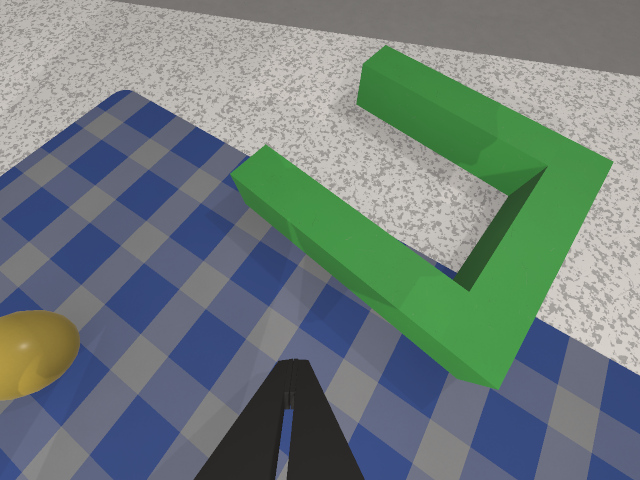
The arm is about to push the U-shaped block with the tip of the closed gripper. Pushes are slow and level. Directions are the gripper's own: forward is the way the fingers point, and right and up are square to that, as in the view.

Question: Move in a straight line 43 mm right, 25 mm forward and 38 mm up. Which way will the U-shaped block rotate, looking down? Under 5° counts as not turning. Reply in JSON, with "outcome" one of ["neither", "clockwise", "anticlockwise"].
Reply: {"outcome": "neither"}

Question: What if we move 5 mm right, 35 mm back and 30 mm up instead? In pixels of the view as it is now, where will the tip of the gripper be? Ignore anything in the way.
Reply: [296, 355]

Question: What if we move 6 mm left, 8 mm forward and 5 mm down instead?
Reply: [283, 363]

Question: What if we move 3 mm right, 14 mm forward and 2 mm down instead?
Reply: [302, 348]

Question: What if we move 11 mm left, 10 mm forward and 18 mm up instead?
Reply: [269, 316]
